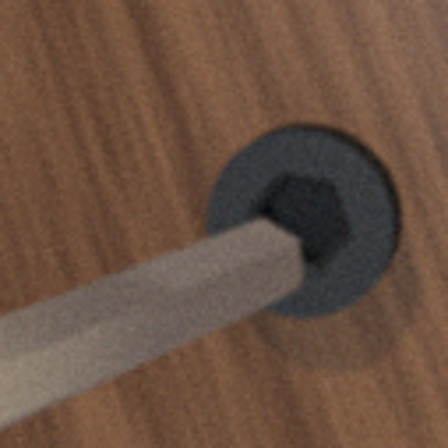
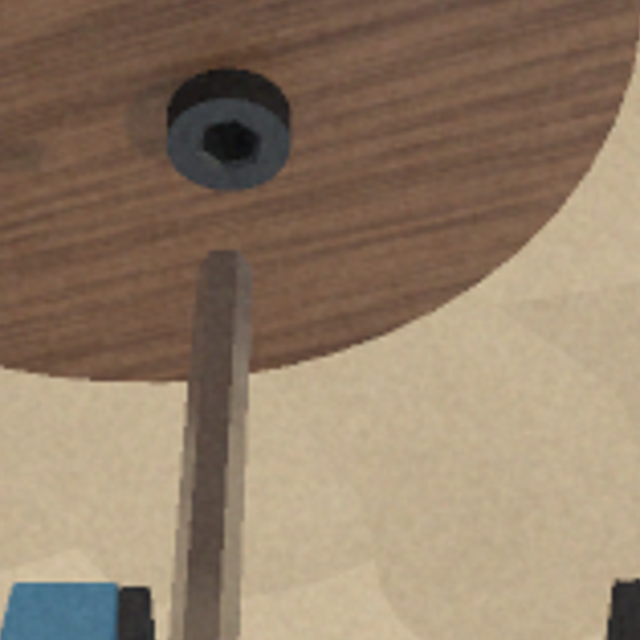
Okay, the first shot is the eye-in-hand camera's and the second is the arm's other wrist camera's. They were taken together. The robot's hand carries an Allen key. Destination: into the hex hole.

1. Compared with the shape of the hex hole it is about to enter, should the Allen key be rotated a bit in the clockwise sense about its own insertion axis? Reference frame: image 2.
No
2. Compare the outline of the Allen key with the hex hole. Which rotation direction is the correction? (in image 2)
Counterclockwise
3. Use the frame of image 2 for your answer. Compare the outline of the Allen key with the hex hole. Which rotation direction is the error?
Clockwise
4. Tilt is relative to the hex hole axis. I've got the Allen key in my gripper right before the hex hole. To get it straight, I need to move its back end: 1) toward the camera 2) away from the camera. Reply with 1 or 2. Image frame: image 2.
2
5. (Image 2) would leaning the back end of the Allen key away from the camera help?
yes
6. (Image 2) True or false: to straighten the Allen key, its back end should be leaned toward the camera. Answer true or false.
false
